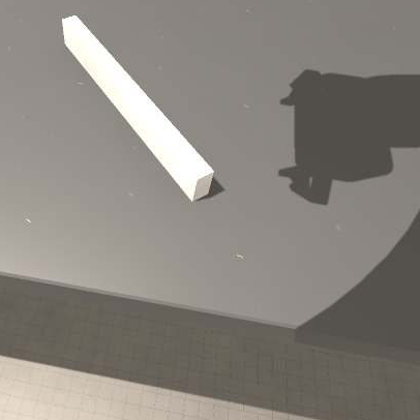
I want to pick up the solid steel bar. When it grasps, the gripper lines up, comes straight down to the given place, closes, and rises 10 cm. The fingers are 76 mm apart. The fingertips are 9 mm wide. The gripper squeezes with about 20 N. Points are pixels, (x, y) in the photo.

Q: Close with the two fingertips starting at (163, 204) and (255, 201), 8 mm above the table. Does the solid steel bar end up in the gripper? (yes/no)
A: no
